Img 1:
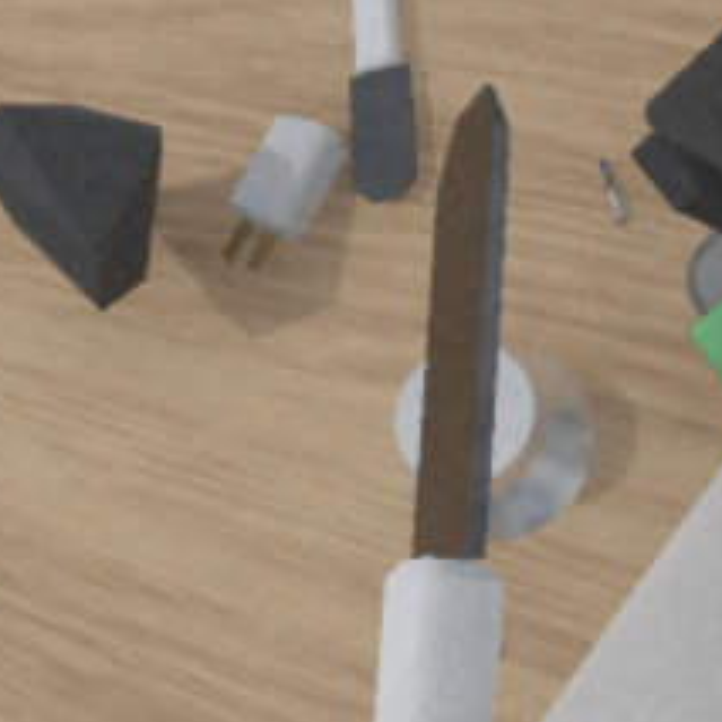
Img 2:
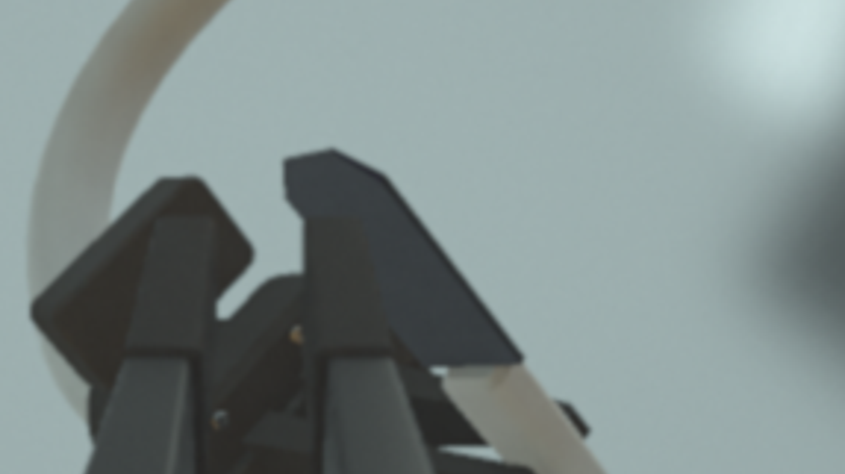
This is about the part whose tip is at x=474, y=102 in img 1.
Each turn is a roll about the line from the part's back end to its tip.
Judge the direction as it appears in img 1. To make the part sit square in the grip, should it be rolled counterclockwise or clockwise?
counterclockwise
